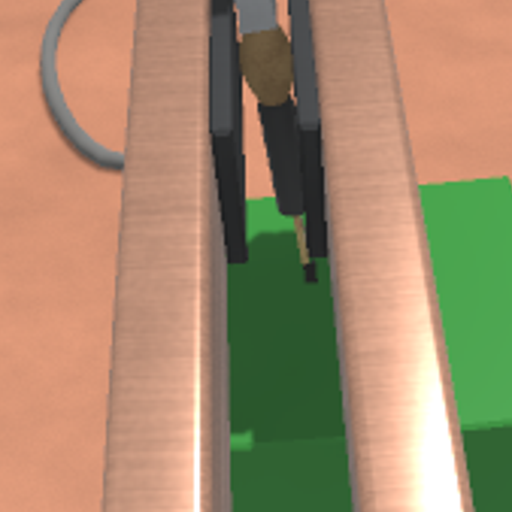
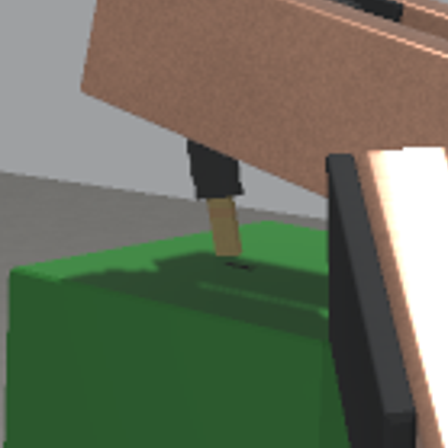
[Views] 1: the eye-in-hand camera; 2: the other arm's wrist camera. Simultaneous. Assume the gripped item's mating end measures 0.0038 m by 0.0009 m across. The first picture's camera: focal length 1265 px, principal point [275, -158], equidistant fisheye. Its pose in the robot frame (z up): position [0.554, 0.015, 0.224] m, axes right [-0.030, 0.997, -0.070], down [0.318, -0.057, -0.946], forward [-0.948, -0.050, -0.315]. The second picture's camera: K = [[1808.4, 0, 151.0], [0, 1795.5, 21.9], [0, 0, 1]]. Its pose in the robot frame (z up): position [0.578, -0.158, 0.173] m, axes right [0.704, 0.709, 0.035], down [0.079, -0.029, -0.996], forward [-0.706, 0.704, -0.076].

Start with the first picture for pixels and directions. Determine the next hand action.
Tilt the gripped item's rear end 6 deg right and 10 deg to the near side, pivoting on its tip. Shift the gripped item 0.0014 m to the near side. Then guide it straight in.
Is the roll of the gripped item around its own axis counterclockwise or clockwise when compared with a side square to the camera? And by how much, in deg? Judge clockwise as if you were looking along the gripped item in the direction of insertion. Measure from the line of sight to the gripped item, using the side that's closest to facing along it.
Can't tell exactly from this view: probably between 33 deg clockwise and 5 deg counterclockwise. A closer look or another angle would help.
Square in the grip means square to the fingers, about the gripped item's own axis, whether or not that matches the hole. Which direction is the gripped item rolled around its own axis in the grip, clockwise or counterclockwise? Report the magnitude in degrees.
Hard to tell from this view: somewhere between 16 deg clockwise and 16 deg counterclockwise. I'd look again from closer, or from another side.
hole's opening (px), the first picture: [310, 272]
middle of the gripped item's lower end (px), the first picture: [305, 257]
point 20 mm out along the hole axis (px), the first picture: [300, 137]
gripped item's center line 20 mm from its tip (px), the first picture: [276, 111]
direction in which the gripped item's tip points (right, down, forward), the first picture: [0.18, 0.97, 0.14]
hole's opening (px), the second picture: [239, 266]
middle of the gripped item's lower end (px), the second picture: [229, 254]
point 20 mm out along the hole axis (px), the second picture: [246, 108]
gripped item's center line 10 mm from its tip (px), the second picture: [216, 176]
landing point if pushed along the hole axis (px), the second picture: [229, 265]
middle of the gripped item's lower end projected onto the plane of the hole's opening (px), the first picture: [306, 265]
